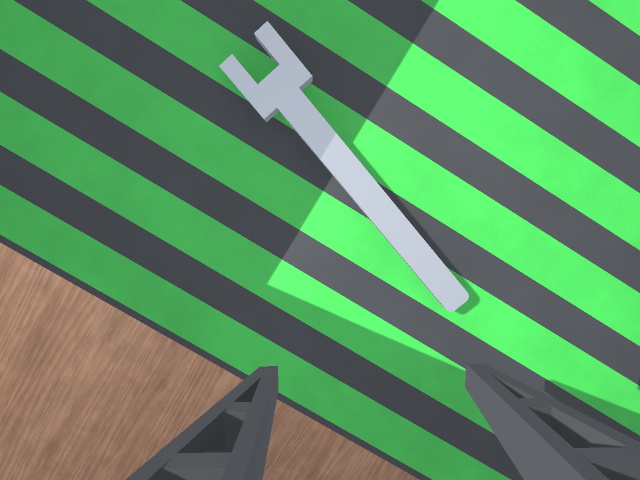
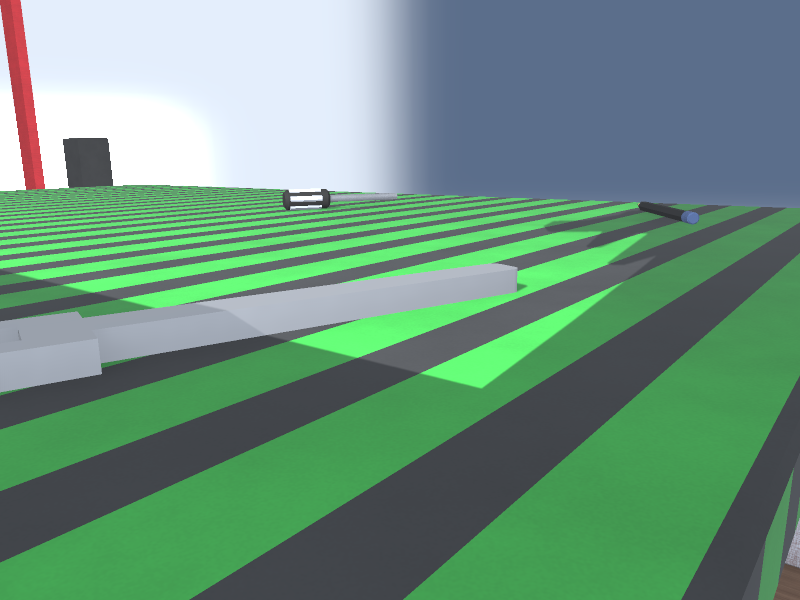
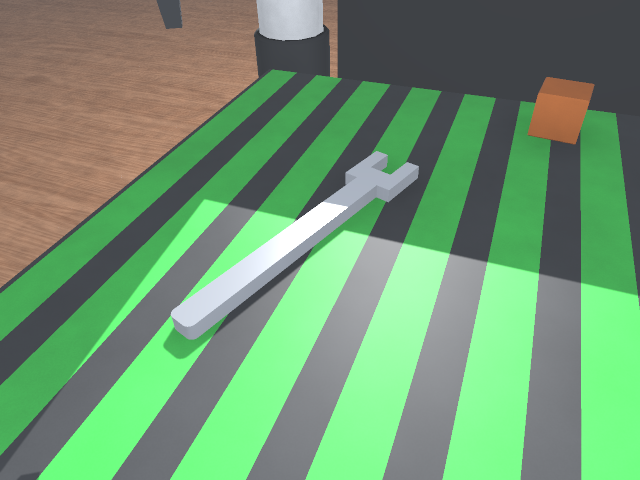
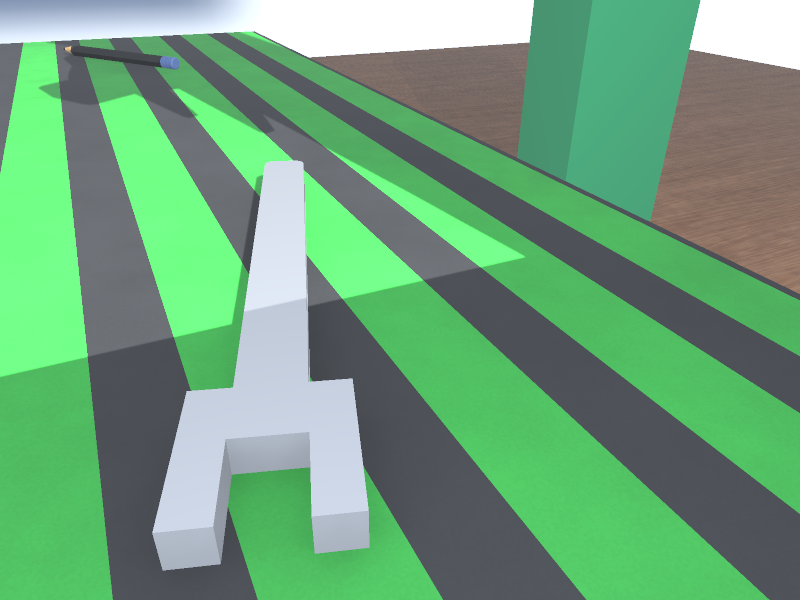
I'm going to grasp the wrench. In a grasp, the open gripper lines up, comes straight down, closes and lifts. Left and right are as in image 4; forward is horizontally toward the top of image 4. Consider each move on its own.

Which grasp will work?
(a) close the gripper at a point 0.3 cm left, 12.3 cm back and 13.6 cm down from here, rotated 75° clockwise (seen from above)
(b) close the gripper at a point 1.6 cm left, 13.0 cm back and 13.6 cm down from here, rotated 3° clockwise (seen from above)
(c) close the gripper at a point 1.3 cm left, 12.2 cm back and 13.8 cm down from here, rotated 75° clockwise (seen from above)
(c)
